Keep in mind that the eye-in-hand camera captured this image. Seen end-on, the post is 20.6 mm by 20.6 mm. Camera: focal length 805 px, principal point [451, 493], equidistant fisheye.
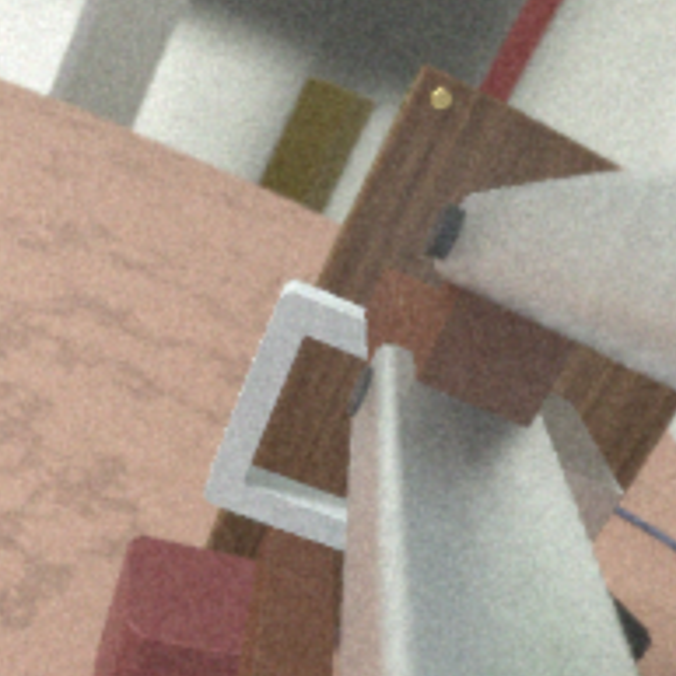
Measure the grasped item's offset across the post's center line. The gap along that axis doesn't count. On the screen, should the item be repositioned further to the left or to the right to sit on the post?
It should be repositioned further to the right.
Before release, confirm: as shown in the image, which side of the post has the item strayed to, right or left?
Left
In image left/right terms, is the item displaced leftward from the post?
Yes
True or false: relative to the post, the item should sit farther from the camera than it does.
True
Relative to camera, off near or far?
Near
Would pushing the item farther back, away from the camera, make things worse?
No
